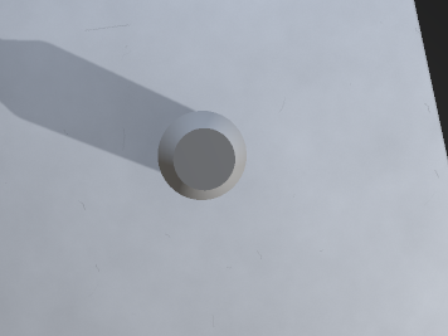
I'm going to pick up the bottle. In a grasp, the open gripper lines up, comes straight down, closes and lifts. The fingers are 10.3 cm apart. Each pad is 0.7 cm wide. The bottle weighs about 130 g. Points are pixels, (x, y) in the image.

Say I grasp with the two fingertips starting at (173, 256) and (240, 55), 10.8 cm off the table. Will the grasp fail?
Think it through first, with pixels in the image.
Way in: clear.
The fingers overlap it by 2.2 cm from their tips.
Width at the pads: 2.7 cm
Once gripped, the pads press on it head-on.
Weight: about 130 g
Center of mass: (200, 153), 0.2 cm horizontally from the middle of where it's gripped
The pads can hold that.
Answer: No
